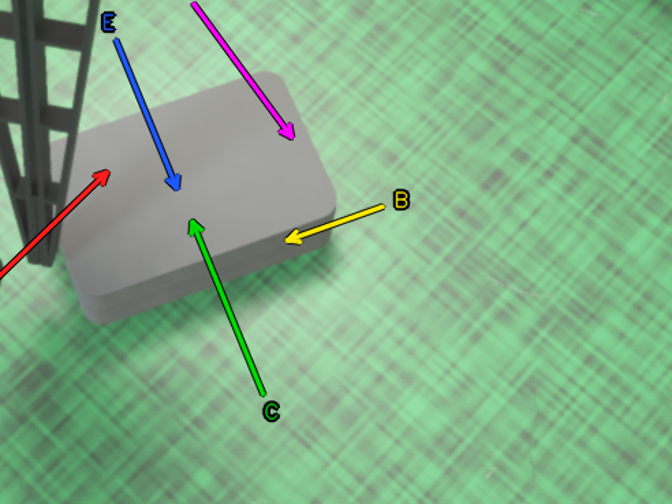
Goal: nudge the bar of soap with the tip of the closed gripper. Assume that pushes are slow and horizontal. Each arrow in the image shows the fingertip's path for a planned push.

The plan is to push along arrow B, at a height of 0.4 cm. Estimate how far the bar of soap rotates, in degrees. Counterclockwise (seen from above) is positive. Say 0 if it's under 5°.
-10
